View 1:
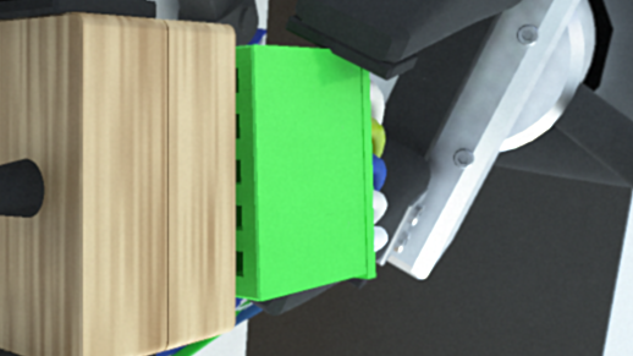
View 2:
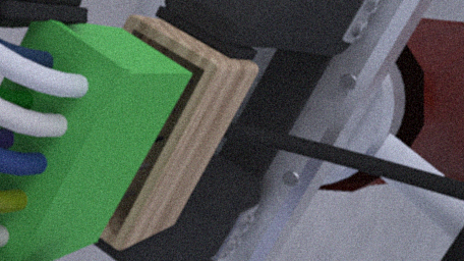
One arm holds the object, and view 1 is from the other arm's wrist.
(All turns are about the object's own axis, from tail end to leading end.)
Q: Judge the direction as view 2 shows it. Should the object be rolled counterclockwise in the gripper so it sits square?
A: Yes
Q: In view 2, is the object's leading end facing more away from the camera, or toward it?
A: Away
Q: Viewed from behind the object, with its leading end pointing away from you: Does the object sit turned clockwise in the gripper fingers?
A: Yes
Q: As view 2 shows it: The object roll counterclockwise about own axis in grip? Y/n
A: No
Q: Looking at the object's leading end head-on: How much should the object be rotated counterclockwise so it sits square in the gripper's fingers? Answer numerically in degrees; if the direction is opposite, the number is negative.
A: -30.7
